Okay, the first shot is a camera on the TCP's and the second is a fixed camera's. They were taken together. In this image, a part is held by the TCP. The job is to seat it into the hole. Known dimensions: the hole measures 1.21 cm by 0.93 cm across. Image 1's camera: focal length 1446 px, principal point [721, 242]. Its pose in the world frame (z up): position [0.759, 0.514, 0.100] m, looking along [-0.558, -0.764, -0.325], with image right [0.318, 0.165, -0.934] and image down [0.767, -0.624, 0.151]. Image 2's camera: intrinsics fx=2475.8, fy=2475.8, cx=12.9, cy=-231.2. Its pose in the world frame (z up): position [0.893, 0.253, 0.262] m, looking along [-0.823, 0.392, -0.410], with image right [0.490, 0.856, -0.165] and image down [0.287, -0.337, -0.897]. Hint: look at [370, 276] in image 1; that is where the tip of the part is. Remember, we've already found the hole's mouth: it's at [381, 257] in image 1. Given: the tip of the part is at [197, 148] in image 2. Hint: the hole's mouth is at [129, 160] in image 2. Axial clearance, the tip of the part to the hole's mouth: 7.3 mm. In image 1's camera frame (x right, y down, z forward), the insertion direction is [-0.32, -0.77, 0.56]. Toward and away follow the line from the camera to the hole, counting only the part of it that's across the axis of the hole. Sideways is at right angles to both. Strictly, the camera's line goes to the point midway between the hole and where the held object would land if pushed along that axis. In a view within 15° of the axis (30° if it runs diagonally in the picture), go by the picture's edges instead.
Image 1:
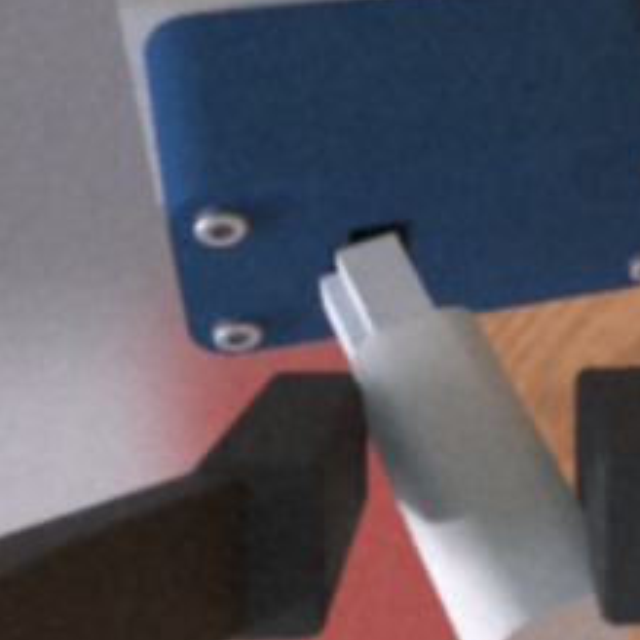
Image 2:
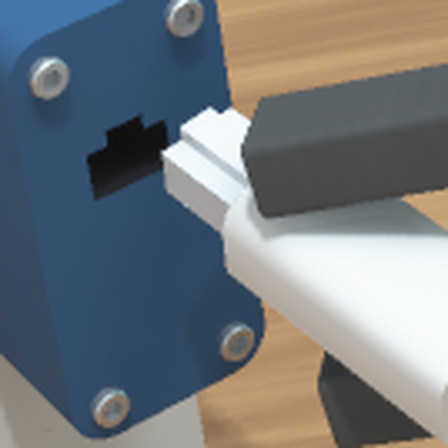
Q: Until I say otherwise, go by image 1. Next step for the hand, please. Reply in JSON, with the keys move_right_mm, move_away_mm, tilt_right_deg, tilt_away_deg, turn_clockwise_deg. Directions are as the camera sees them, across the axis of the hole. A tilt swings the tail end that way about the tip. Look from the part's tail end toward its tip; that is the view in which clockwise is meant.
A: {"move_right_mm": 1.7, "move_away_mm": 6.4, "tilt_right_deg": -10, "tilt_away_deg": 5, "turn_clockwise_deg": 3}
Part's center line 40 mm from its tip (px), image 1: [511, 555]
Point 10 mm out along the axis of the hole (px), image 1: [397, 324]
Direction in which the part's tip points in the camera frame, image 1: [-0.48, -0.66, 0.58]
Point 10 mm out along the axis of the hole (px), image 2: [171, 193]
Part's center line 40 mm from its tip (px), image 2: [423, 318]
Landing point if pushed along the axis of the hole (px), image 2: [166, 125]
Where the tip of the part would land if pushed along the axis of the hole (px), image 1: [358, 227]
